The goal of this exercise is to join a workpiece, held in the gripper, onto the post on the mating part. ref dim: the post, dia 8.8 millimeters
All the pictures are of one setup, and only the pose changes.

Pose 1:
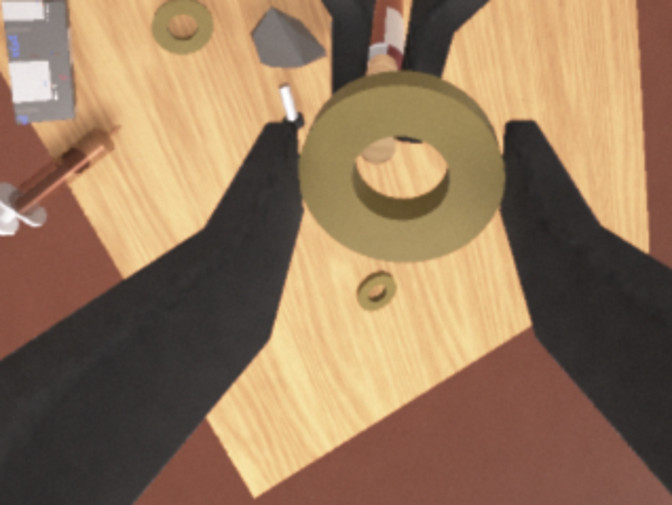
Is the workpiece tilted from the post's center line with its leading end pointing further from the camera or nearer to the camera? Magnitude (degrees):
0 degrees
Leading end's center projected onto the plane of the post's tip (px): [401, 150]

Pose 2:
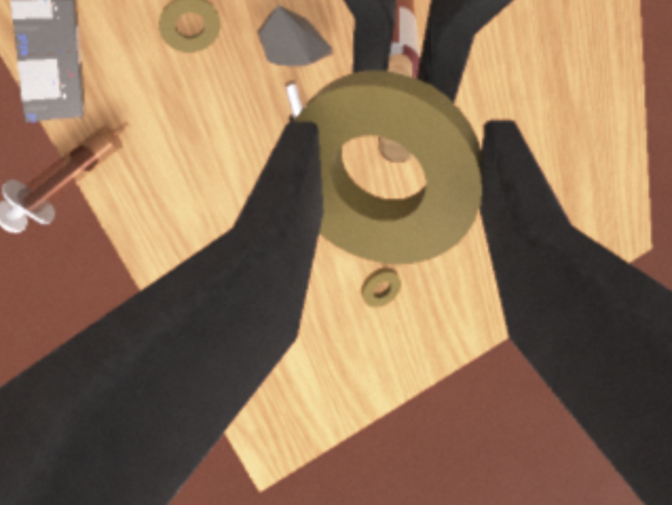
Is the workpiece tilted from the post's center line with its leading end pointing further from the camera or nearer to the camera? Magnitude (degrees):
0 degrees
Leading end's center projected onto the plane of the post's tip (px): [386, 147]

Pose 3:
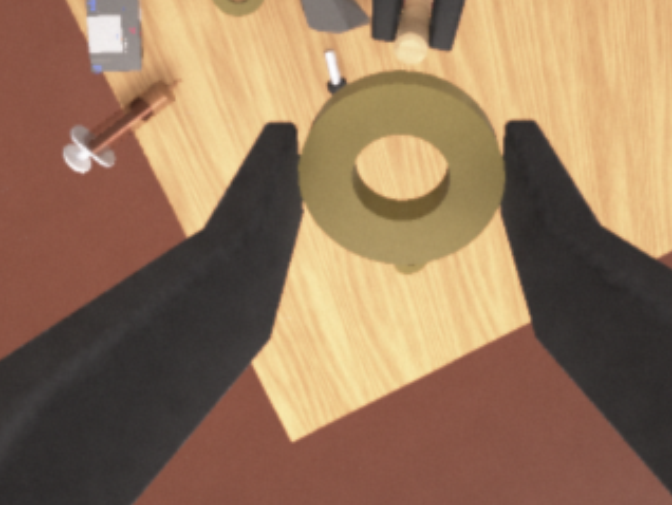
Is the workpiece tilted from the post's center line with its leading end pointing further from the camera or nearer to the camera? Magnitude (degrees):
3 degrees further
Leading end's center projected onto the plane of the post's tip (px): [410, 99]
